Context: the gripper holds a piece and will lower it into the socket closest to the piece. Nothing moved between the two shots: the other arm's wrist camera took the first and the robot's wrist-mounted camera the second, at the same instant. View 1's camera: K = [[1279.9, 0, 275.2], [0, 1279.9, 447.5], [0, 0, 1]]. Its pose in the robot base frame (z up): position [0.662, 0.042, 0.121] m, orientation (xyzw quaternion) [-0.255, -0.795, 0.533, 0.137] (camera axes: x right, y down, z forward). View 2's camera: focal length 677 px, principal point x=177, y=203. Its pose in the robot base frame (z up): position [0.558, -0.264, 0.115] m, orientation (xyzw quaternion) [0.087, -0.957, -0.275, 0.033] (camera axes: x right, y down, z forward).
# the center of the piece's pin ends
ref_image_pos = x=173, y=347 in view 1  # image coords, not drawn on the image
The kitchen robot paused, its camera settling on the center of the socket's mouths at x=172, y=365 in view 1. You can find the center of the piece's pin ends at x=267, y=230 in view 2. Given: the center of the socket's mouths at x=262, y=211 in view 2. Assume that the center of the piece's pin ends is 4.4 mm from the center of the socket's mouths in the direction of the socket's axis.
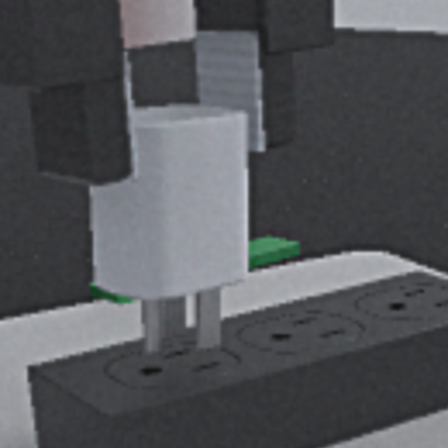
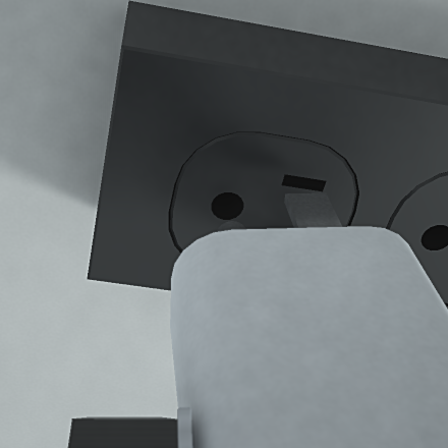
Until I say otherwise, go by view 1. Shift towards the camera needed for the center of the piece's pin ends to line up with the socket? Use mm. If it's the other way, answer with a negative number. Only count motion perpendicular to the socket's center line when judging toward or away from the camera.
-0.4

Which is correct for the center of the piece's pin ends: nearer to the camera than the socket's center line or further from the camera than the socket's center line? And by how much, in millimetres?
0.4 mm nearer

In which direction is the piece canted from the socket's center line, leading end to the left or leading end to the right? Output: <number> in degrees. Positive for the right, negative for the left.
-3

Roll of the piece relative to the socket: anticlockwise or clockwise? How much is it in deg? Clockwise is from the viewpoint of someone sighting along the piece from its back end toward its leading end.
9 degrees anticlockwise

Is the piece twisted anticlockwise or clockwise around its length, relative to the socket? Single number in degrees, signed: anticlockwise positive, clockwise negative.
9

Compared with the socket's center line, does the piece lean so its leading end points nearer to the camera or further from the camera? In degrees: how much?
1 degree nearer

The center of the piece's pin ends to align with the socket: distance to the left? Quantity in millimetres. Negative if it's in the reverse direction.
0.7

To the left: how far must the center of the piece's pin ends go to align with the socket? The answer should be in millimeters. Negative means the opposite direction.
0.7
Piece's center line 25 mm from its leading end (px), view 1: x=171, y=239
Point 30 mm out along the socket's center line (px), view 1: x=161, y=238
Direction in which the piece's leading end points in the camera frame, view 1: [0.00, 0.93, 0.37]
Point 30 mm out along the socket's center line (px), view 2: x=291, y=341
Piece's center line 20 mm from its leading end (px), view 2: x=295, y=317
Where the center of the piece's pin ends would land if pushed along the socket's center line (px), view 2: x=264, y=215
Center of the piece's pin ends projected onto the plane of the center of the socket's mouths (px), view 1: x=175, y=365
